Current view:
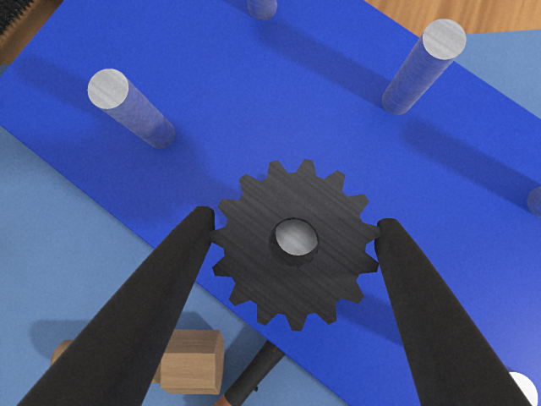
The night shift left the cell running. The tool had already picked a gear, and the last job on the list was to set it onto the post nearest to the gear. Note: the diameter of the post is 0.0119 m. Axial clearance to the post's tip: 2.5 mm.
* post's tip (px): (297, 232)
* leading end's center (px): (293, 242)
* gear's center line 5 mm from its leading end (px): (293, 242)
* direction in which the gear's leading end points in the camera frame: [0.06, 0.10, 0.99]
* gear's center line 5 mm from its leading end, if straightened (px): (294, 242)
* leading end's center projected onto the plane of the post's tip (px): (293, 242)
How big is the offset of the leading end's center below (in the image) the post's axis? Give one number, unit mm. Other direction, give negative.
2.6
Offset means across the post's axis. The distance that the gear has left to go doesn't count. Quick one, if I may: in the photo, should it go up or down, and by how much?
Up, 2.6 mm
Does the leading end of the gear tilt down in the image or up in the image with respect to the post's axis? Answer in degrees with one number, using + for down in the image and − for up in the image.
0
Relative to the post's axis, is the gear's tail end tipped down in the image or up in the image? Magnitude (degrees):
0 degrees
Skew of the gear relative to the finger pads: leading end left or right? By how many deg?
0 degrees
